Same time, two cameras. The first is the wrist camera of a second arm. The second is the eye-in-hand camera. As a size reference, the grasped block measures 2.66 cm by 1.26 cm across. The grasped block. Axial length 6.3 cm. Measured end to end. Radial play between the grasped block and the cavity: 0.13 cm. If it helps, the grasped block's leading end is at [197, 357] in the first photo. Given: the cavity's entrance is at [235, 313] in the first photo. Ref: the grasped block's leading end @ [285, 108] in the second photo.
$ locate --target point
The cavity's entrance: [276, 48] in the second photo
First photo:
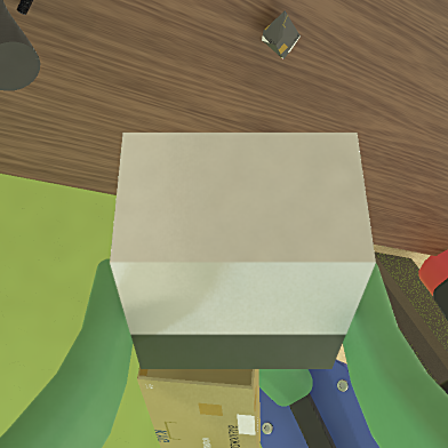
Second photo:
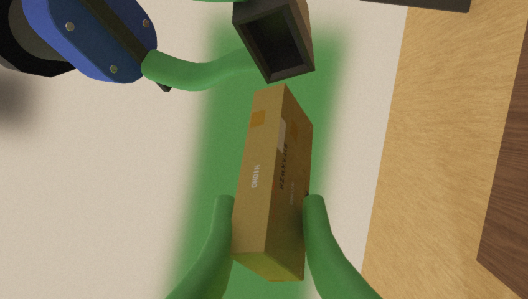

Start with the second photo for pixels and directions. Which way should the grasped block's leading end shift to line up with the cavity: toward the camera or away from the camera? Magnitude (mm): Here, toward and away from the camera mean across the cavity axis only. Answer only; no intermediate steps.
8 mm toward
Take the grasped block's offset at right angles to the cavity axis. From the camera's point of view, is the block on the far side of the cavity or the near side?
The far side
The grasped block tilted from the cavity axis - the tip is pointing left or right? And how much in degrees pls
7.2 deg right
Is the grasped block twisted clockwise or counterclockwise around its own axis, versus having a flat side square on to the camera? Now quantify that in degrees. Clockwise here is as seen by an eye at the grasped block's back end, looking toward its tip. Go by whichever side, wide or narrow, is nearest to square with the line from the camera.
30.1 deg counterclockwise
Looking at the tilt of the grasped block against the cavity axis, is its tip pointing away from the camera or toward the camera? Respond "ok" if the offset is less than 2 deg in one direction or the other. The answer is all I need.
ok
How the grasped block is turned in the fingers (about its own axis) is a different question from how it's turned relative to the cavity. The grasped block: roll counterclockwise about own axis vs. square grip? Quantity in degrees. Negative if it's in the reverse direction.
29.1
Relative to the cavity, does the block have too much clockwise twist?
No.
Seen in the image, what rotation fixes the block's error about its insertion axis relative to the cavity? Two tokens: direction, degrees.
clockwise 6.5
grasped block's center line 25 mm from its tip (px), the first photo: [205, 400]
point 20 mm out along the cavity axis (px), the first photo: [233, 348]
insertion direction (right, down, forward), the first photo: [0.00, -0.57, -0.82]
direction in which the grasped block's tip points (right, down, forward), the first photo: [-0.06, -0.65, -0.75]
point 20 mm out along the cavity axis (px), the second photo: [277, 84]
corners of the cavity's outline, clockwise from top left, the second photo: [245, 27], [282, 14], [304, 67], [272, 76]
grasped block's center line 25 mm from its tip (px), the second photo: [279, 162]
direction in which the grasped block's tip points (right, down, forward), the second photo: [0.12, -0.83, 0.55]
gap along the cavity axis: 25 mm
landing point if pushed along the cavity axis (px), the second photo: [283, 62]
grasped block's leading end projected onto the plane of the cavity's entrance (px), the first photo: [194, 314]
